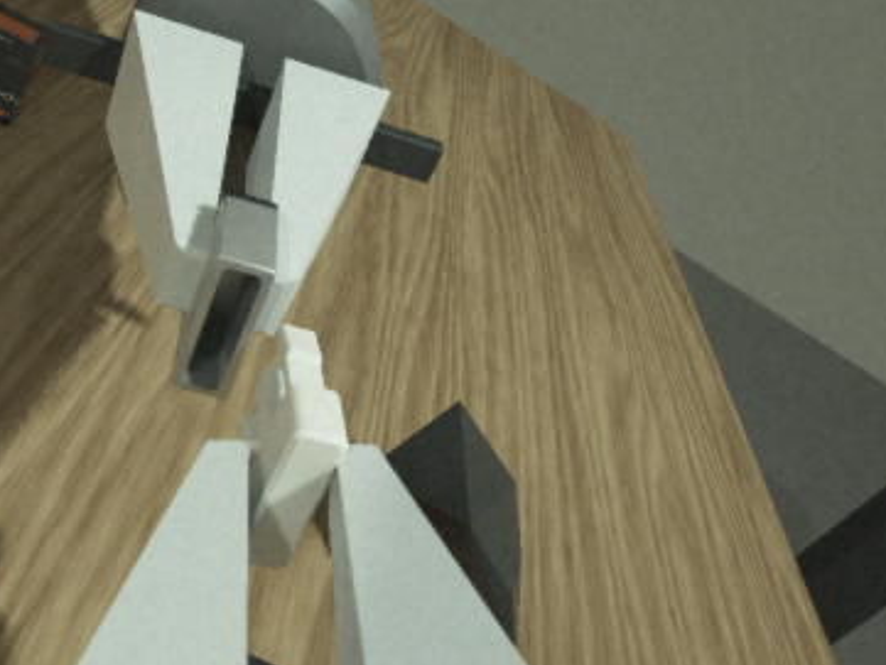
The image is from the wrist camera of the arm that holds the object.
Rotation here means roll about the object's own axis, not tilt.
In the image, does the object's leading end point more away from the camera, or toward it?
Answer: away
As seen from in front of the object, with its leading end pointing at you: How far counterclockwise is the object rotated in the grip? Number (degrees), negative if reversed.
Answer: 17
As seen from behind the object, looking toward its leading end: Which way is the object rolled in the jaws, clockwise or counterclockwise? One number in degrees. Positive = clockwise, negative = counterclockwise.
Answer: 17
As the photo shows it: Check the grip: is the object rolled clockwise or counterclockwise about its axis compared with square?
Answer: clockwise
